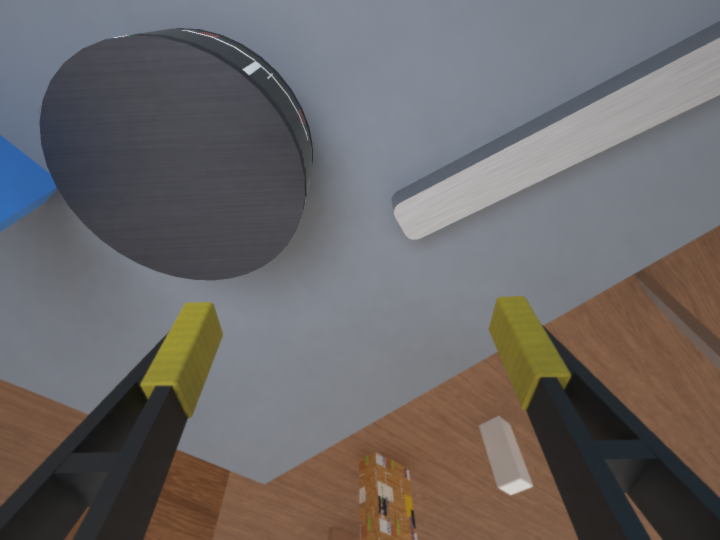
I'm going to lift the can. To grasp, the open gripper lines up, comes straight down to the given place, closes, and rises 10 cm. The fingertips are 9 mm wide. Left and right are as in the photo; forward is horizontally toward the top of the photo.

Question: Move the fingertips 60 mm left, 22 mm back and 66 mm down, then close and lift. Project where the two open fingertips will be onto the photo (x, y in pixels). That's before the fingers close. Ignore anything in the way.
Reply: (134, 252) and (295, 249)

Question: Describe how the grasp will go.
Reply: It slips out as the fingers close.
